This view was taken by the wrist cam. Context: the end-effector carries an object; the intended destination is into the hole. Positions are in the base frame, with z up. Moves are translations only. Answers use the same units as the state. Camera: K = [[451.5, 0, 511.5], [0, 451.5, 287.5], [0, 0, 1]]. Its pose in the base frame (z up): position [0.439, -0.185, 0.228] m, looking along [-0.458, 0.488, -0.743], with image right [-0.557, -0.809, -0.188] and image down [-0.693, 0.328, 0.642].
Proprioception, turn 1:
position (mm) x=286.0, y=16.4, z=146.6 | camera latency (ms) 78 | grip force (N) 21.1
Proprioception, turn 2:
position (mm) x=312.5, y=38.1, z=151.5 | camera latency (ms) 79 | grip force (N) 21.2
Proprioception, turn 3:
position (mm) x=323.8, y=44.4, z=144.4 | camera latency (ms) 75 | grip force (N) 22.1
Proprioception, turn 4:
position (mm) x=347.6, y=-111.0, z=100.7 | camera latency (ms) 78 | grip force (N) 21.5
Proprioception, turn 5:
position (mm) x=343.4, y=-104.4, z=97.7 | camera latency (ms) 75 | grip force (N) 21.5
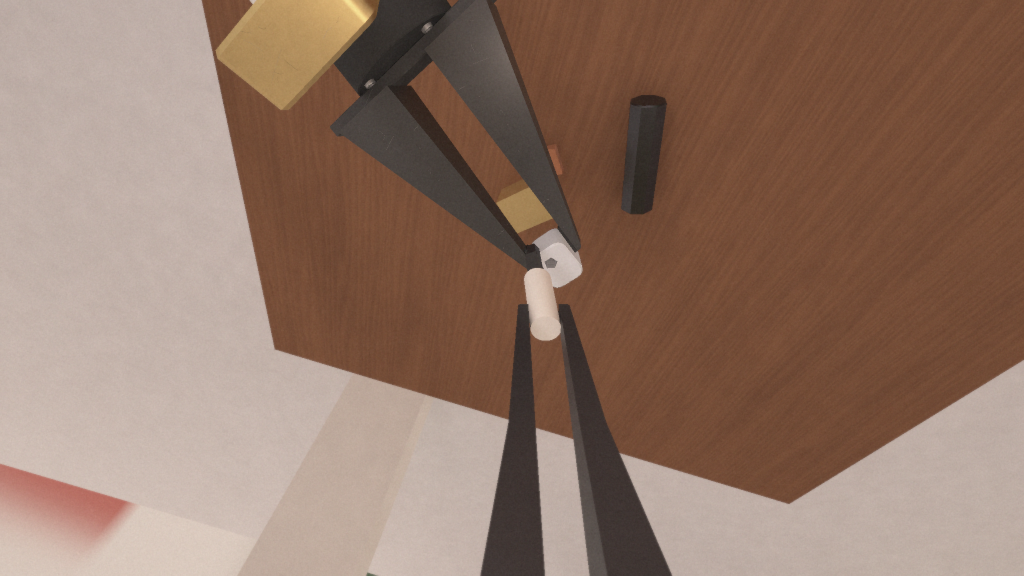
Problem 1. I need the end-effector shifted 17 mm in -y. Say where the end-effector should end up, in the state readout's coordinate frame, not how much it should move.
x=343.4, y=-121.4, z=97.7

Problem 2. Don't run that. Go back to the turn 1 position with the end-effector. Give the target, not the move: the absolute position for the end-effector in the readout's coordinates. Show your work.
Now at x=343.4, y=-104.4, z=97.7
Move by x=-57.4, y=120.8, z=48.9
x: 343.4 - 57.4 = 286.0
y: -104.4 + 120.8 = 16.4
z: 97.7 + 48.9 = 146.6
So: x=286.0, y=16.4, z=146.6

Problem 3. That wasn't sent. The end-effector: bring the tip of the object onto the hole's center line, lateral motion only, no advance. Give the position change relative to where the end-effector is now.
x=-13.3, y=-2.4, z=-0.5
